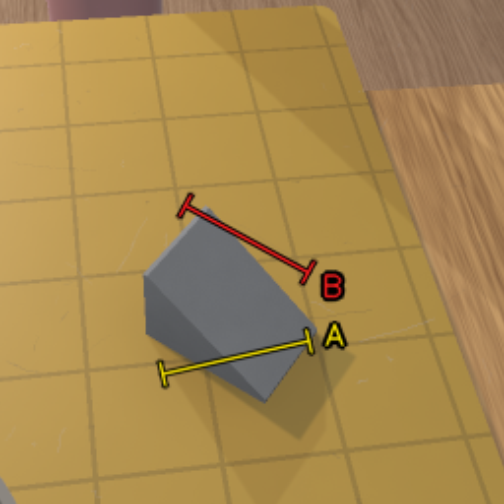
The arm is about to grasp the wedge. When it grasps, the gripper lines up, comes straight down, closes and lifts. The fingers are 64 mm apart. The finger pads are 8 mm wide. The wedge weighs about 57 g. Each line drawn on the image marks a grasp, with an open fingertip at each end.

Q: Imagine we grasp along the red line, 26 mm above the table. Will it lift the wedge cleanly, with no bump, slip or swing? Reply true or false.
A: false
